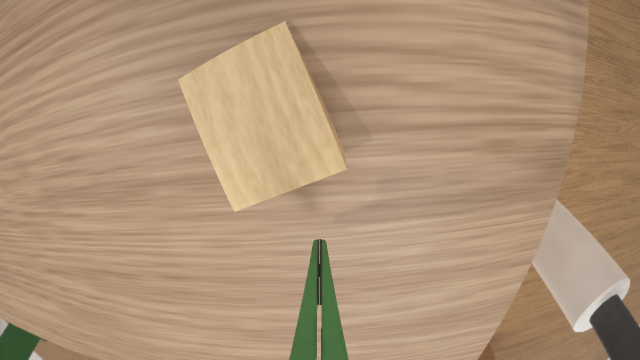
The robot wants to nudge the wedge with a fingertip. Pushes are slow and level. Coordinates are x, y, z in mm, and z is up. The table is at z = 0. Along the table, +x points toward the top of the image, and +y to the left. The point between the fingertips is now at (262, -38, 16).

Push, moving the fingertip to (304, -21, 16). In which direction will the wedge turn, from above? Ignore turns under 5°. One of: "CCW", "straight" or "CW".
straight

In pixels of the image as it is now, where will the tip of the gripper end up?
(281, 170)

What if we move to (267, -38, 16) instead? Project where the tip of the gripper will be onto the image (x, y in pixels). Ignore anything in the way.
(319, 236)

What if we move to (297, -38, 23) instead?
(319, 192)

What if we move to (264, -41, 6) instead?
(325, 227)

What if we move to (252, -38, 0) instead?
(319, 238)

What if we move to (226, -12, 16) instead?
(276, 288)
